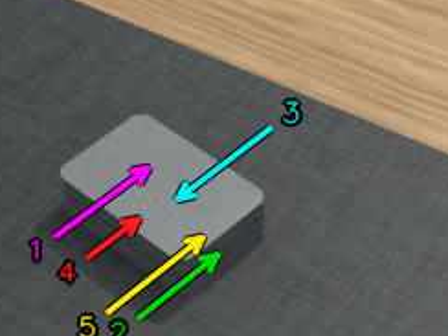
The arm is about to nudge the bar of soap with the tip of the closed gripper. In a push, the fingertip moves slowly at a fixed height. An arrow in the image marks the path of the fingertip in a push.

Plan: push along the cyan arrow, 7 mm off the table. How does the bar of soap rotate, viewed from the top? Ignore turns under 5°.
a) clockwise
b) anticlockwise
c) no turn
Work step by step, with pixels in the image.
The push goes from (270, 128) to (178, 198).
In the image, it goes mostly left.
The center of mass is at (163, 202). Projected to the push's height, it's at (164, 210).
The push's line passes through the center of mass.
Pushing left, through the center of mass, slides it with almost no turn.
Answer: c
